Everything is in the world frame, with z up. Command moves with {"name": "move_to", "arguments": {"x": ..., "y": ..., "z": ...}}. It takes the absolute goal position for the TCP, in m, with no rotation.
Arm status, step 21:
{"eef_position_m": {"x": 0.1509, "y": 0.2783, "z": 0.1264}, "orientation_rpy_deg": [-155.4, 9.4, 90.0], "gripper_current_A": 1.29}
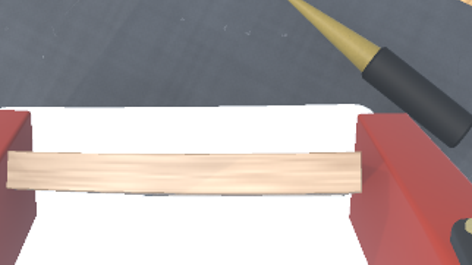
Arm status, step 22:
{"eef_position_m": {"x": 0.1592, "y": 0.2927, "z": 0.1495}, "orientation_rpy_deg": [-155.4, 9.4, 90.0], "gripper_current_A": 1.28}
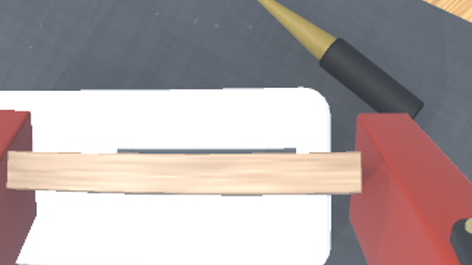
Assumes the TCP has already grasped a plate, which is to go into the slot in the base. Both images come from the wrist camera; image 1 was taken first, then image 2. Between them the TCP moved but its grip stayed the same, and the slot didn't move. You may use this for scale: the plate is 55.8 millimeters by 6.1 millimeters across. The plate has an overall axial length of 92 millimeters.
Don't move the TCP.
{"name": "move_to", "arguments": {"x": 0.1592, "y": 0.2927, "z": 0.1495}}
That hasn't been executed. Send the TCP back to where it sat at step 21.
{"name": "move_to", "arguments": {"x": 0.1509, "y": 0.2783, "z": 0.1264}}
